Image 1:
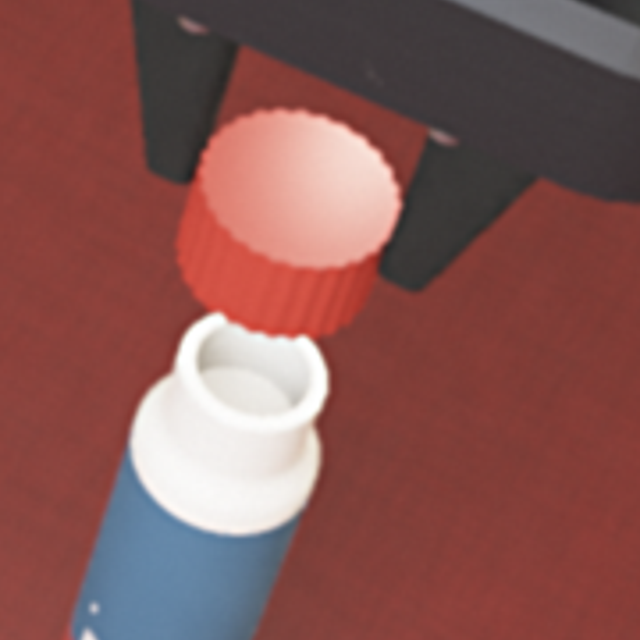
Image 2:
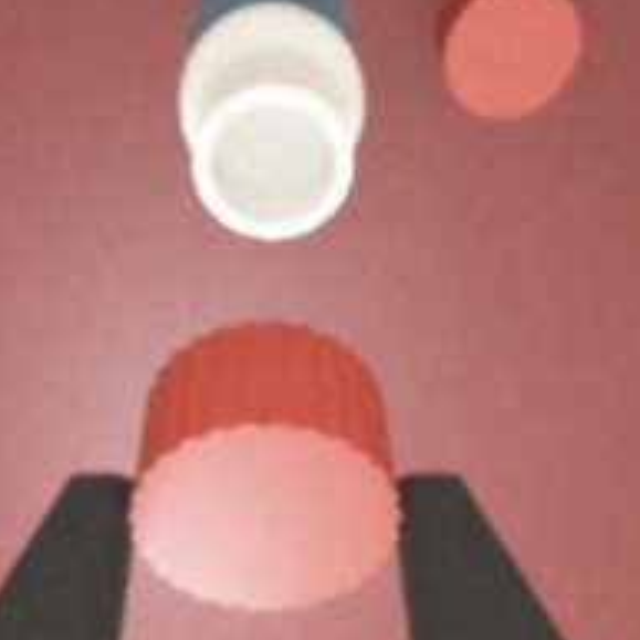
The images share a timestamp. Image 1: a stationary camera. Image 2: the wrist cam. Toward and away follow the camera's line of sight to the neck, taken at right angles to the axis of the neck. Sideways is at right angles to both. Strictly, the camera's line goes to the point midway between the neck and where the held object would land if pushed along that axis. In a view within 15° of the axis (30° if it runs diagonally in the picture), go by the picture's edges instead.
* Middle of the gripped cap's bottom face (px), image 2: (265, 419)
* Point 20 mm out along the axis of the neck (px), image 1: (281, 290)
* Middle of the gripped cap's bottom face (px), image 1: (273, 260)
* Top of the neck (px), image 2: (272, 166)
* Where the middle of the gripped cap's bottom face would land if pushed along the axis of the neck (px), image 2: (265, 243)
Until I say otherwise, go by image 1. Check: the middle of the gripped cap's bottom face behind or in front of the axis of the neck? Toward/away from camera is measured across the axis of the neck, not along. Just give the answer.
In front
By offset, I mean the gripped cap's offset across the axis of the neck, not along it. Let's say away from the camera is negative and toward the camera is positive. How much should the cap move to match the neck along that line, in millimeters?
-12 mm
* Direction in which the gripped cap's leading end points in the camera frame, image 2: [0.00, -0.69, 0.73]
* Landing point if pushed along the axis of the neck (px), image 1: (217, 421)
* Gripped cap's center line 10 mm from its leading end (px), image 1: (288, 218)
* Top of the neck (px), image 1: (253, 368)
